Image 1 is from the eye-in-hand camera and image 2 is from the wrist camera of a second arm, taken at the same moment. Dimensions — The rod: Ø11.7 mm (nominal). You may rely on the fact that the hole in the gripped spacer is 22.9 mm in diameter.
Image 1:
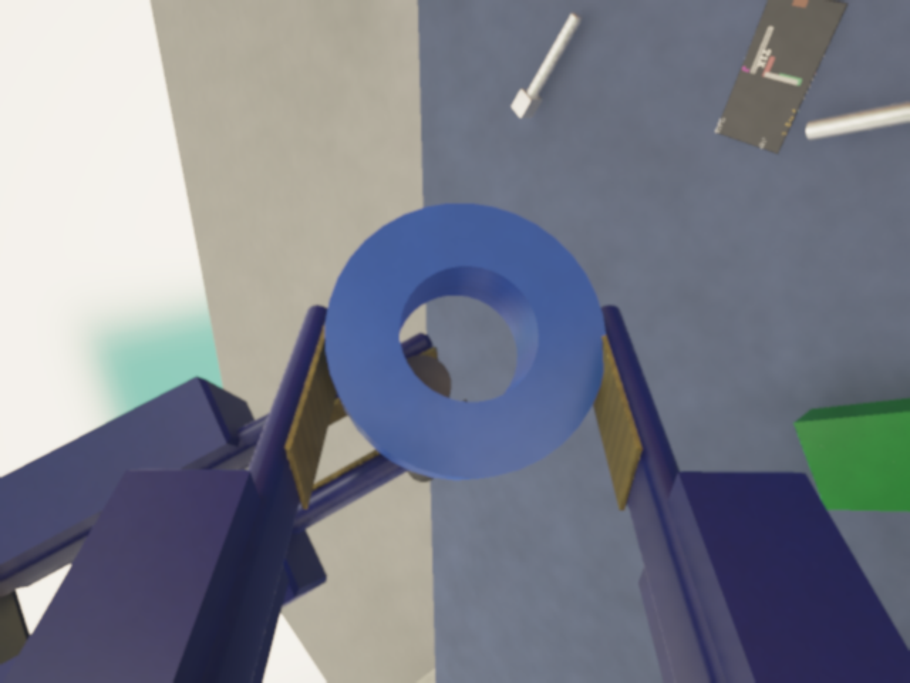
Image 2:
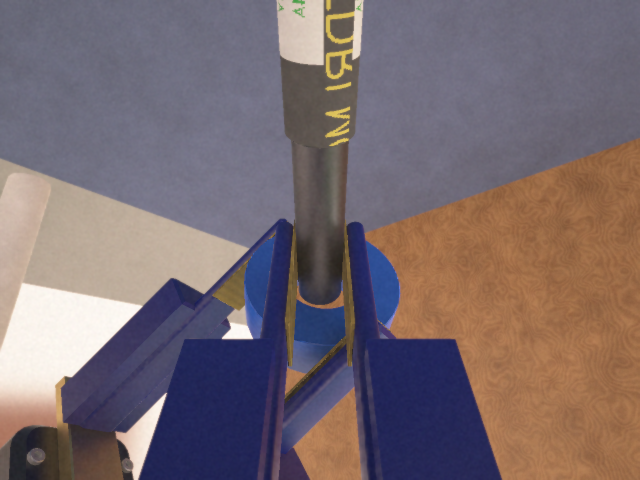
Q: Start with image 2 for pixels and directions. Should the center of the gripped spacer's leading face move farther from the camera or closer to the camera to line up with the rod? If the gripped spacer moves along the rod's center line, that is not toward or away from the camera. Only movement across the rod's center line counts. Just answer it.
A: Closer
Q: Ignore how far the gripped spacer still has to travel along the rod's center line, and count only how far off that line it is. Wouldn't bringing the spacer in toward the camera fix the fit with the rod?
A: Yes
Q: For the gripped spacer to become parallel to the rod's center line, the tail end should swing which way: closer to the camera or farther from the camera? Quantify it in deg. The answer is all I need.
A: Closer, 2°
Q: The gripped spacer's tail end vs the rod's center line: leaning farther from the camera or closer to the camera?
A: Farther
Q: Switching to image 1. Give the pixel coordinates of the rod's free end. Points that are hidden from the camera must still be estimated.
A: [420, 384]
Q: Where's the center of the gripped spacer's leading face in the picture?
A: [457, 353]
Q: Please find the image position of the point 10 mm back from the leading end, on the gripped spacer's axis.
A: [465, 339]
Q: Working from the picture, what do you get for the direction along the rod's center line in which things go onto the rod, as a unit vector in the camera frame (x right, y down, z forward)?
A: [-0.05, 0.32, 0.95]
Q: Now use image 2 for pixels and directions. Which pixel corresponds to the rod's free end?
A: [320, 288]
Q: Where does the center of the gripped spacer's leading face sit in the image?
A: [323, 277]
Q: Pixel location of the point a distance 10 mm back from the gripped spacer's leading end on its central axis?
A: [319, 298]
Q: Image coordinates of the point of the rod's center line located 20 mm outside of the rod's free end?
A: [320, 333]
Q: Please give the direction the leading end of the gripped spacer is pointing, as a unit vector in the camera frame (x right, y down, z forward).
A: [0.10, -0.73, -0.68]
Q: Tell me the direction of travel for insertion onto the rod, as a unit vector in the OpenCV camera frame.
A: [0.00, -0.76, -0.65]
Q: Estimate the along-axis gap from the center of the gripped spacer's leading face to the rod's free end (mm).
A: 4.3 mm
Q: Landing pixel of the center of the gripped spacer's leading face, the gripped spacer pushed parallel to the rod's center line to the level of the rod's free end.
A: [323, 267]
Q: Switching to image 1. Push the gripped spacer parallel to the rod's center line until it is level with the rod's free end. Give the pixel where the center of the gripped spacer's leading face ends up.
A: [456, 360]
